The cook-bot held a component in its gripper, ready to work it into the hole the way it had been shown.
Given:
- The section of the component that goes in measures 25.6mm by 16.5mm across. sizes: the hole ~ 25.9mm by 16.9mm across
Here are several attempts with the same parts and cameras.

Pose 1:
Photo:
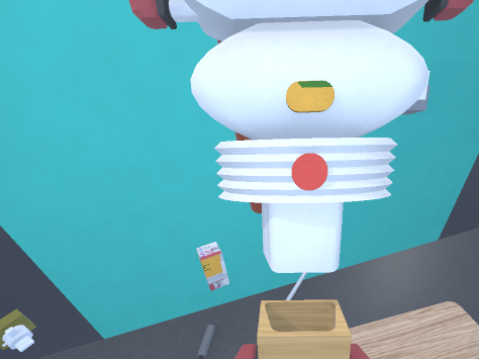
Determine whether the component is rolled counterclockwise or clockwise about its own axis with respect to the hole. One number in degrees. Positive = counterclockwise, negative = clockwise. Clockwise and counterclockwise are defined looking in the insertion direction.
0
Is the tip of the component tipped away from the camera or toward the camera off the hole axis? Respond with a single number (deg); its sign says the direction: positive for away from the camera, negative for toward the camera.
0
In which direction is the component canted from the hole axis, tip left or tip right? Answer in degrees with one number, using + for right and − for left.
0
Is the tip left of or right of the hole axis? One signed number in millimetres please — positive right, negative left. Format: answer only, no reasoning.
0.0

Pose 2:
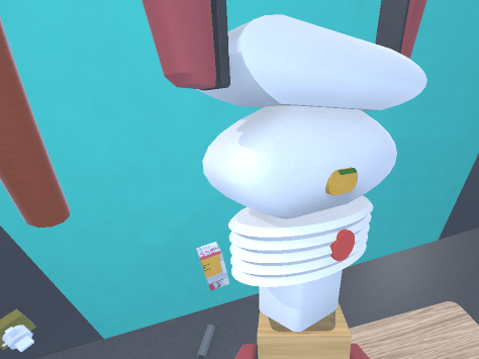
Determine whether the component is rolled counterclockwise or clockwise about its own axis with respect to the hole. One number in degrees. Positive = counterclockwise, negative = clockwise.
39
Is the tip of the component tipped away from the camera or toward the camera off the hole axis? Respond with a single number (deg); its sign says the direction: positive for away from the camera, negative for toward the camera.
5
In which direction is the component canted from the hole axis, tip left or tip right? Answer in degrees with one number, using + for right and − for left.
-2
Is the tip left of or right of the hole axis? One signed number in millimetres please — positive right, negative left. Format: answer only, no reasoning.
0.1

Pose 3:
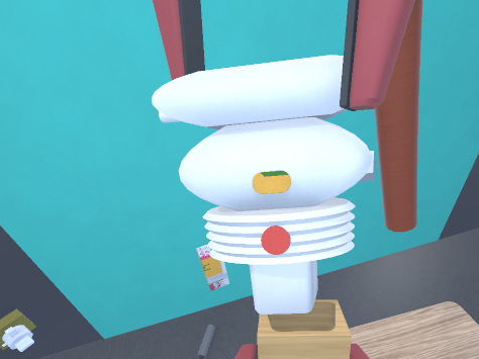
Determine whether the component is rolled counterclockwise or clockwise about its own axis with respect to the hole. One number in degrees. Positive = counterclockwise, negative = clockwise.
-4
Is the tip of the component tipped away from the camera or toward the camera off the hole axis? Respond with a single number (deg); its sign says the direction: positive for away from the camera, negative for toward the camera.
1
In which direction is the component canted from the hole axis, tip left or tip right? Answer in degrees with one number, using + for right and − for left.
4
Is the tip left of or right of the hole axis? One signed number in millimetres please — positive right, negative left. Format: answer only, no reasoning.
-6.0

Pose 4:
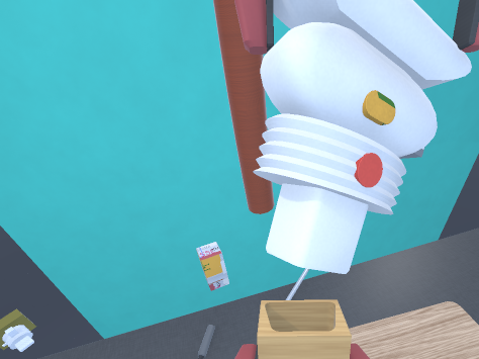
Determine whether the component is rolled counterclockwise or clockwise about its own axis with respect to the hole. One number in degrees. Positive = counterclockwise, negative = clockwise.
26
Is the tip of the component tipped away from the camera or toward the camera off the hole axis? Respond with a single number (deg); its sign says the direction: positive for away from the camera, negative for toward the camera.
-15
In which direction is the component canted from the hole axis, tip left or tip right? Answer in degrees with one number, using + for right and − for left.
-14
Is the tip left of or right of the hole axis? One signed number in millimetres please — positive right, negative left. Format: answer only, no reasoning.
2.3

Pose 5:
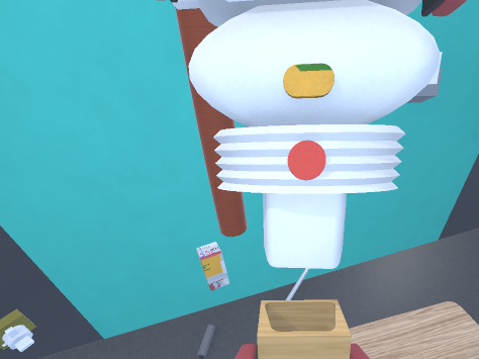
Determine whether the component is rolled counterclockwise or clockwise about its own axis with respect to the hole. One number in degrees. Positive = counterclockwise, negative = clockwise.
-5
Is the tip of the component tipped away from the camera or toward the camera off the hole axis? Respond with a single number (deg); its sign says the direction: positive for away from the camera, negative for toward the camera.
-1
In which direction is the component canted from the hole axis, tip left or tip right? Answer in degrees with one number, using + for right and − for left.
0
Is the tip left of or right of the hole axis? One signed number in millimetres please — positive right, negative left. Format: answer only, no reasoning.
0.1

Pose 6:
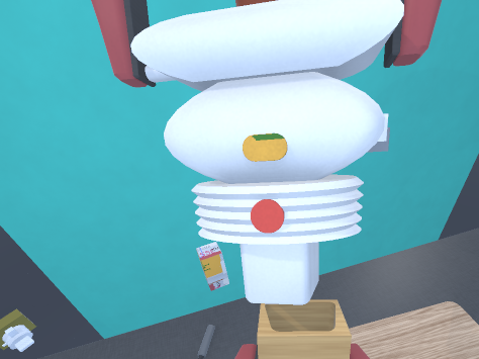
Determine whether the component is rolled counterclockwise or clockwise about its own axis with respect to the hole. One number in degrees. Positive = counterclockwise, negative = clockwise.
-8
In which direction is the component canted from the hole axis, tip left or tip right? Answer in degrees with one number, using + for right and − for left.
2
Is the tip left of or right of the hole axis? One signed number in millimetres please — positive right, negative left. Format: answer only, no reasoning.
-7.2

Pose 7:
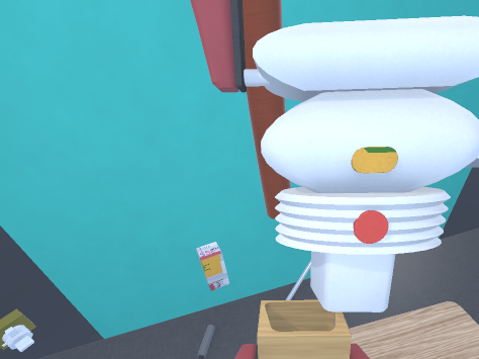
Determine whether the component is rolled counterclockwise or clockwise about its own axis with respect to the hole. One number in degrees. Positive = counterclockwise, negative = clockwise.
-2
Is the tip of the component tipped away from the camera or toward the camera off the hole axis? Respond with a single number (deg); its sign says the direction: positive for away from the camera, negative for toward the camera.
0
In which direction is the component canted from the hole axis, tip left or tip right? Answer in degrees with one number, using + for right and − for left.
0
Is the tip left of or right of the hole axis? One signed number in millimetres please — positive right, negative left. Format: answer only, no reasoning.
15.9

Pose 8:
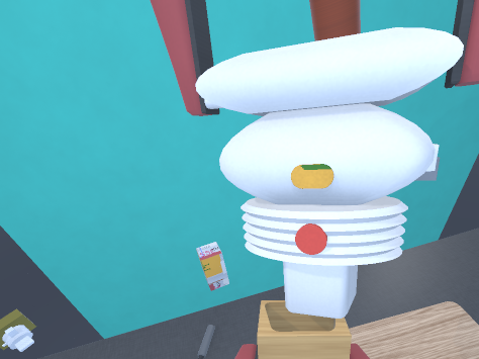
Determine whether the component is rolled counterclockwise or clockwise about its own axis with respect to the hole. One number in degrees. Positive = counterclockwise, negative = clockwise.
-16
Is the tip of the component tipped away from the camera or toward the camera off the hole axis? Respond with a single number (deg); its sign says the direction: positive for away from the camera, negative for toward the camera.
3
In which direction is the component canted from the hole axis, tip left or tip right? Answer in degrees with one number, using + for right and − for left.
2
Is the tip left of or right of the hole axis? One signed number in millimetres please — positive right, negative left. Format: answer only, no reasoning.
5.6
